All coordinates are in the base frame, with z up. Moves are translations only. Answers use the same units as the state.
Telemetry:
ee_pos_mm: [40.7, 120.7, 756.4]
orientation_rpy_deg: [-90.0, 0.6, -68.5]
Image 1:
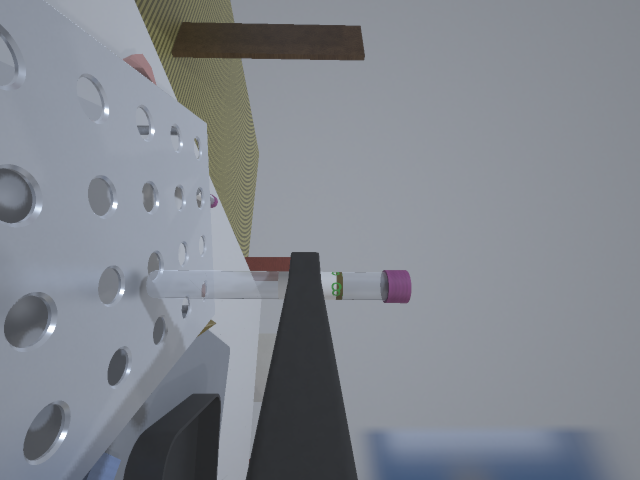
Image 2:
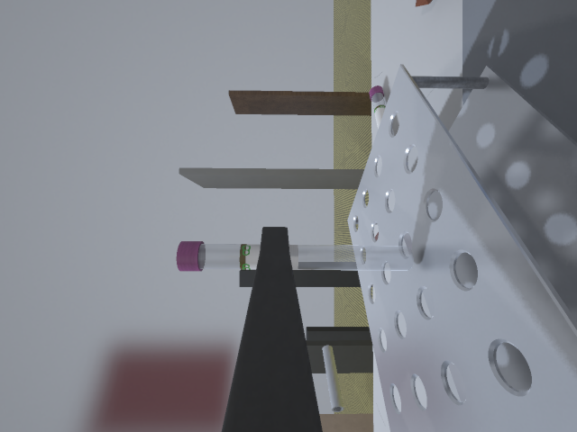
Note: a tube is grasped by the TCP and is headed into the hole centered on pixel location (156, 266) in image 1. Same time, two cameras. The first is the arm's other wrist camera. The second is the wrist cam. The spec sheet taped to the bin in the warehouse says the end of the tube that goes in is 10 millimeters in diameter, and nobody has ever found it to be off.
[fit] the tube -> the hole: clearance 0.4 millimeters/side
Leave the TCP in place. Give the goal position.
[40.7, 120.7, 756.4]
